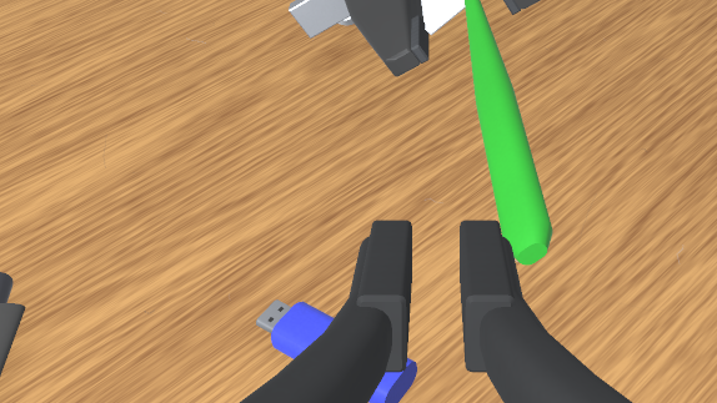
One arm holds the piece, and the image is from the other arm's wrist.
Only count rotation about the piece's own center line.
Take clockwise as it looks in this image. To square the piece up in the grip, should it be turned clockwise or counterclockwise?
clockwise

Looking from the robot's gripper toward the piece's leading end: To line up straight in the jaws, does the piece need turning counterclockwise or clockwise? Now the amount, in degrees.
10 degrees counterclockwise
